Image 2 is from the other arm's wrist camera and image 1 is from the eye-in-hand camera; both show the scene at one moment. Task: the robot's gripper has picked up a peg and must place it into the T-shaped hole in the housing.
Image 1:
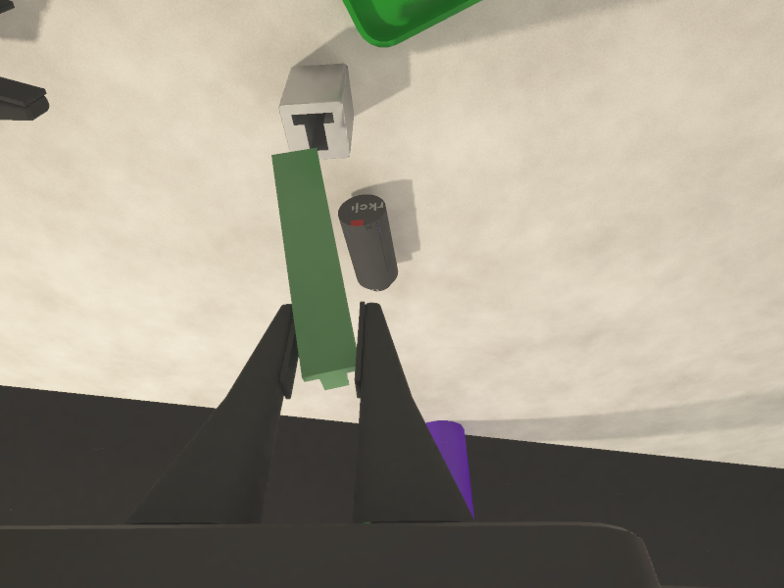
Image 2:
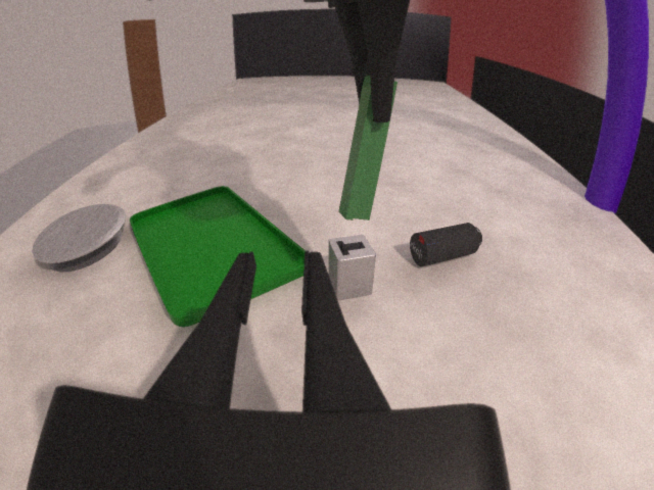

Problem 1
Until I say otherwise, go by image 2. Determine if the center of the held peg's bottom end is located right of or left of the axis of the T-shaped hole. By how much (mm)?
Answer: right, 1.3 mm
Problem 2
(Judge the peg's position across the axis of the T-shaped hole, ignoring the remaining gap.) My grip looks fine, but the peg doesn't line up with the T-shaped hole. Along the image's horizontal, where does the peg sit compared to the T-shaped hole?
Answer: To the right of it.
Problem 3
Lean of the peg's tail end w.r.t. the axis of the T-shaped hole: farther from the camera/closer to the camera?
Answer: farther
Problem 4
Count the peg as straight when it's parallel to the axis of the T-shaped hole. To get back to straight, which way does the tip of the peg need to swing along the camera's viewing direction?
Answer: Away from the camera
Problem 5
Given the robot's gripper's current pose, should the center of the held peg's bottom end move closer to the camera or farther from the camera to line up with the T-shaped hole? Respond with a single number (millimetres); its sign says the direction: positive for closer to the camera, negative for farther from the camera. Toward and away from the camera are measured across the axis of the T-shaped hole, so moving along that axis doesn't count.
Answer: -4.4
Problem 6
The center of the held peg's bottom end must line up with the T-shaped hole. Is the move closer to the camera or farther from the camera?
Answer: farther
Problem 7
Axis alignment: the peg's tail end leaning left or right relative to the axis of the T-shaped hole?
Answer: right
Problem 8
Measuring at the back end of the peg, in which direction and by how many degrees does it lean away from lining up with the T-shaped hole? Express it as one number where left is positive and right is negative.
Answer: -9°
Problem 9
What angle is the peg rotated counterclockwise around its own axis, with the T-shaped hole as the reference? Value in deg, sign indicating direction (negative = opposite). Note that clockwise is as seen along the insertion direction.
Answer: -2
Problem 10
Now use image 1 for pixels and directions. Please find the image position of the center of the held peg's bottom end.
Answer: (298, 167)
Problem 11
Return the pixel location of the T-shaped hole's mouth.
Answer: (315, 132)
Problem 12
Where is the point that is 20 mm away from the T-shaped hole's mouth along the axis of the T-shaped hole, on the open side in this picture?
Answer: (310, 157)
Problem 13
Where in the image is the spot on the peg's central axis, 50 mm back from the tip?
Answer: (315, 267)
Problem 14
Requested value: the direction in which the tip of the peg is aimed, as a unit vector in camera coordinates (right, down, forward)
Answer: [-0.22, -0.87, 0.45]
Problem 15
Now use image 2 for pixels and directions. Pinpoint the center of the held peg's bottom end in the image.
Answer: (354, 217)
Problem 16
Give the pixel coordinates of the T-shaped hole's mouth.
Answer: (351, 246)
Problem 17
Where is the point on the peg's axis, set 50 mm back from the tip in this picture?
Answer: (369, 144)
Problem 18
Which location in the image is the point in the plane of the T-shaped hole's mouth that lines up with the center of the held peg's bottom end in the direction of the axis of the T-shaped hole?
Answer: (353, 250)
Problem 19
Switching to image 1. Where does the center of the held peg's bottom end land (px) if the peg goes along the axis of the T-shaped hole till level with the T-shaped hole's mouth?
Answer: (305, 132)
